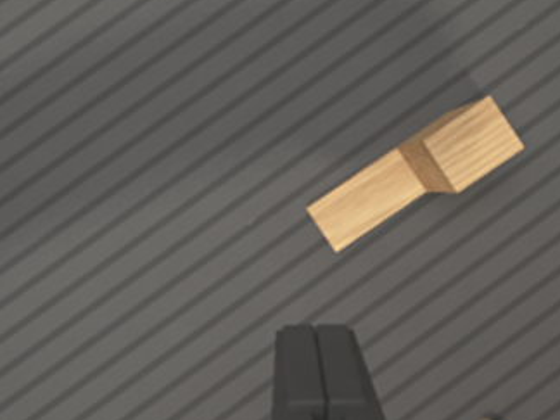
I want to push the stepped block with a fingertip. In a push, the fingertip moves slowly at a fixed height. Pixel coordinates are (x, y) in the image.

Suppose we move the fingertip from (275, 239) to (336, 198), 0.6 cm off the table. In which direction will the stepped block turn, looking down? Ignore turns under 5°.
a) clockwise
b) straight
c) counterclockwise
b
